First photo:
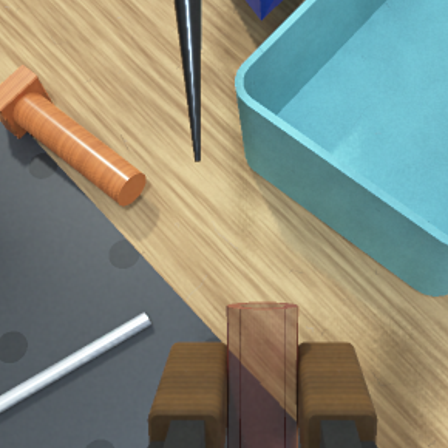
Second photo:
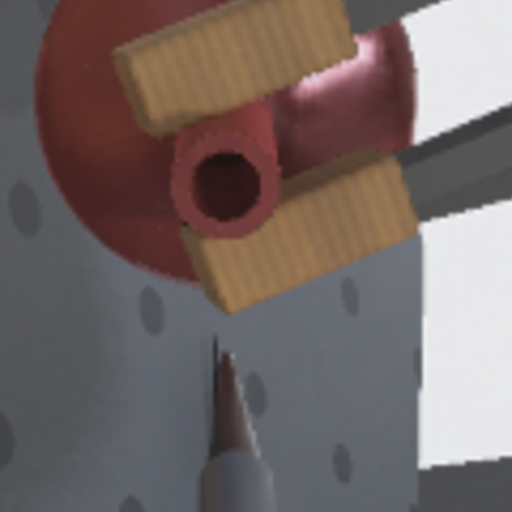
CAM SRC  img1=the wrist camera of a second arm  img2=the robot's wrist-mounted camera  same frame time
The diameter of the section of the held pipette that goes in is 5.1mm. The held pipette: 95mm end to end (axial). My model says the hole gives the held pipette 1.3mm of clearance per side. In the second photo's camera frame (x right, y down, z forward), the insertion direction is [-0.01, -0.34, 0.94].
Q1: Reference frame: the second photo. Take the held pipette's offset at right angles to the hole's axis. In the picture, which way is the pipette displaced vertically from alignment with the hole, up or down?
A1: Down
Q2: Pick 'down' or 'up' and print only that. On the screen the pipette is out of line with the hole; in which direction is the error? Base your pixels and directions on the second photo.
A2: down
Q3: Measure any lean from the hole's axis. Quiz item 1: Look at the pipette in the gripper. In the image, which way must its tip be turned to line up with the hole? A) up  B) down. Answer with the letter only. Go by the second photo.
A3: B
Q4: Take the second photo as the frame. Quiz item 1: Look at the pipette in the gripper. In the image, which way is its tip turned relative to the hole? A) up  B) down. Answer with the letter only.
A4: A
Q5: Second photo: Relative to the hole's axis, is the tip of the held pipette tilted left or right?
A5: left
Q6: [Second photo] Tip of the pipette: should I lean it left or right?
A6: Right.
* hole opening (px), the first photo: [262, 305]
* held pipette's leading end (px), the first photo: [197, 161]
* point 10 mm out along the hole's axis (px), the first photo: [262, 245]
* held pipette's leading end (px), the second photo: [226, 355]
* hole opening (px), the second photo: [225, 186]
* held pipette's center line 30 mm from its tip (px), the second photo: [235, 480]
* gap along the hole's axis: 24.2 mm
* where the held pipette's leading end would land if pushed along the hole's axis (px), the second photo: [226, 290]
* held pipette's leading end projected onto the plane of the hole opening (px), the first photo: [198, 303]
